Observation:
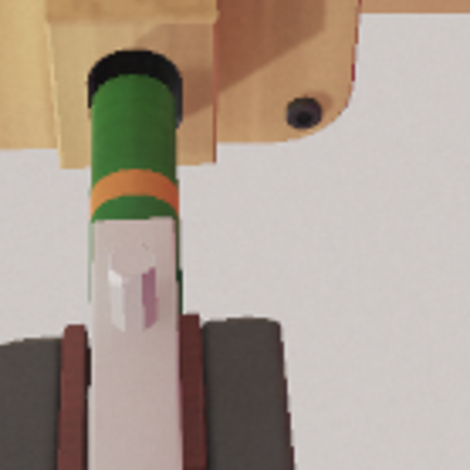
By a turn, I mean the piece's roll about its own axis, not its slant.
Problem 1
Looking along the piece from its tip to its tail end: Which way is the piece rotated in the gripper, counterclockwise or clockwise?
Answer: counterclockwise
